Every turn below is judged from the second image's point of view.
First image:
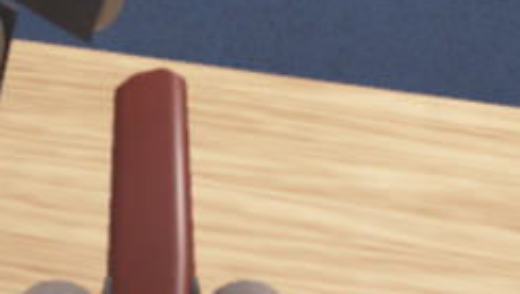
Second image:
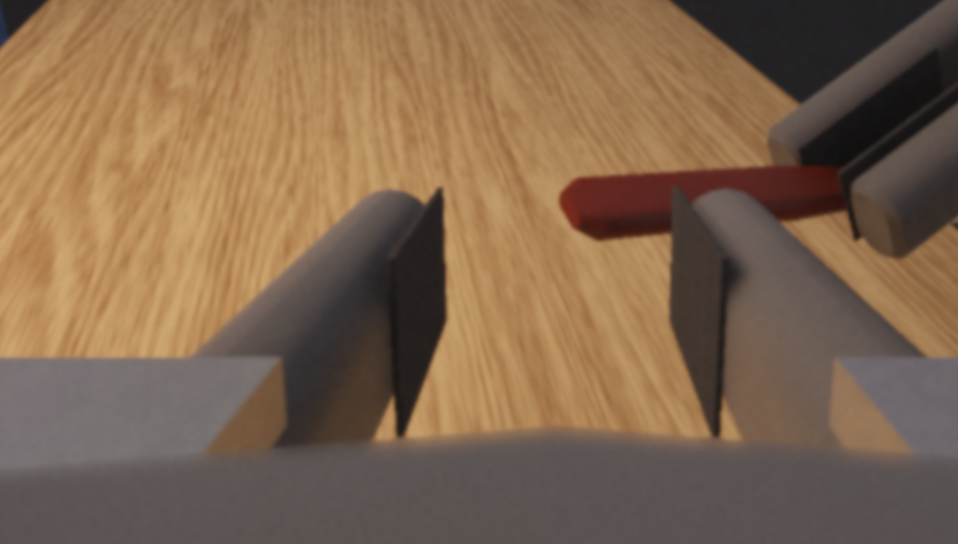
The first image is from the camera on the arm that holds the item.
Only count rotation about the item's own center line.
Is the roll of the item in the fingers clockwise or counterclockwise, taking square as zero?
Clockwise
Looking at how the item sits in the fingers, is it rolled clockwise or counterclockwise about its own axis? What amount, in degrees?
Clockwise, 15°
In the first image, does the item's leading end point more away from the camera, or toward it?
Away
